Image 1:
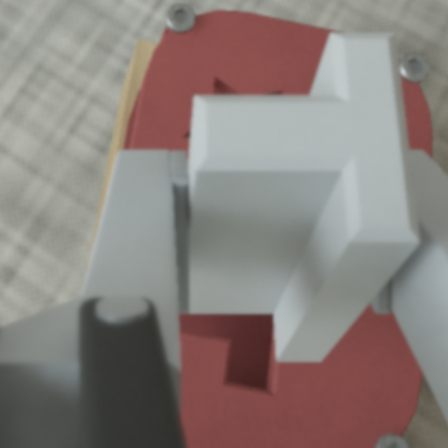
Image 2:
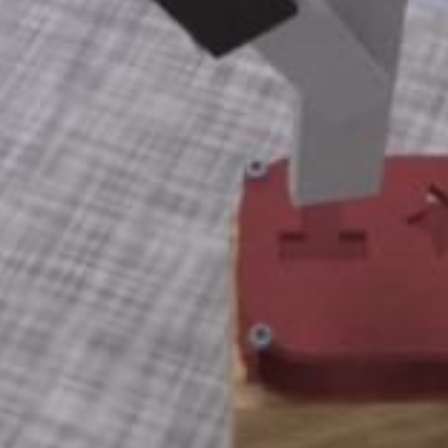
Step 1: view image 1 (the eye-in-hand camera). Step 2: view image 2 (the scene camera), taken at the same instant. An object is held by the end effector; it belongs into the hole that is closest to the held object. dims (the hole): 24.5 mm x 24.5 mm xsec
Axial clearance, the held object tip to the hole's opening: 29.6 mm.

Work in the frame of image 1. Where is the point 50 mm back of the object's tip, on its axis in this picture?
(272, 216)
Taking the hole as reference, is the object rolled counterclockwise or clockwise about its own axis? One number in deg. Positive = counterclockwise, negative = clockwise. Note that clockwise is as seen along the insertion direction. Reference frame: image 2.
10
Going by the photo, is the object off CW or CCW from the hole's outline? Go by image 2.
It's off 10° CCW.
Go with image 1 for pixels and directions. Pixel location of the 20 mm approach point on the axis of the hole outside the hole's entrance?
(237, 292)
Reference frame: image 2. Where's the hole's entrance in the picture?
(322, 221)
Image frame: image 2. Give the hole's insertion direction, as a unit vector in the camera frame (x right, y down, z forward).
[-0.05, 0.51, 0.86]
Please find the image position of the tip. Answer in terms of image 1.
(247, 289)
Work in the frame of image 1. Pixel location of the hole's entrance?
(218, 309)
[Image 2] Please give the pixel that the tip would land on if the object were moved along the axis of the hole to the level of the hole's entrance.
(319, 221)
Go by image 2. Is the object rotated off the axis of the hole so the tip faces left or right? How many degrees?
right, 1°
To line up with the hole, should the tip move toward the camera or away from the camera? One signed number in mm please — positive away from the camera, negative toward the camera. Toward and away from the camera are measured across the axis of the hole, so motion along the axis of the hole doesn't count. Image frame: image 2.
0.3
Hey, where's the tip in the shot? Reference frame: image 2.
(326, 168)
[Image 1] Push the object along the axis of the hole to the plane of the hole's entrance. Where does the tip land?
(218, 315)
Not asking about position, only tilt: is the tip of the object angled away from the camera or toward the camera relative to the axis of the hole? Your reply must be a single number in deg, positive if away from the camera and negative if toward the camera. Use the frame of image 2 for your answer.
-7
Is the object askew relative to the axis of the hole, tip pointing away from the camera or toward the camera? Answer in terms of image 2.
toward
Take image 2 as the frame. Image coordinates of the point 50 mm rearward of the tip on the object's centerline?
(339, 42)
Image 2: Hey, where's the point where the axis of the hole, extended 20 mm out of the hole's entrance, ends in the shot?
(327, 186)
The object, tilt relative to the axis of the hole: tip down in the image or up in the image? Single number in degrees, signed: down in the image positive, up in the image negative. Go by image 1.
1
